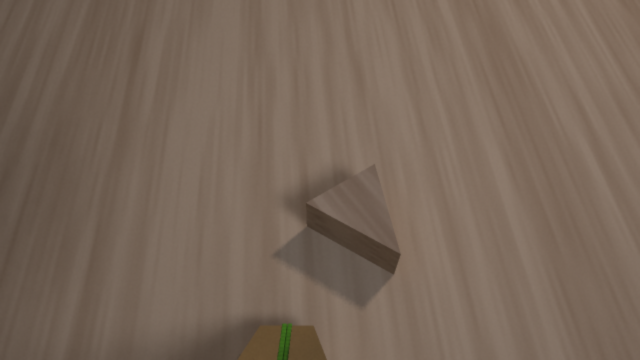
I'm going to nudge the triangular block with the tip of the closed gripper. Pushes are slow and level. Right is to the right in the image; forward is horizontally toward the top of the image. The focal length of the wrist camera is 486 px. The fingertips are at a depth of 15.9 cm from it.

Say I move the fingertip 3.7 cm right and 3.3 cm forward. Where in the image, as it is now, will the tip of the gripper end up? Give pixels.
(391, 245)

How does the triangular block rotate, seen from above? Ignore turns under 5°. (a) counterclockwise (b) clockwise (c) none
a
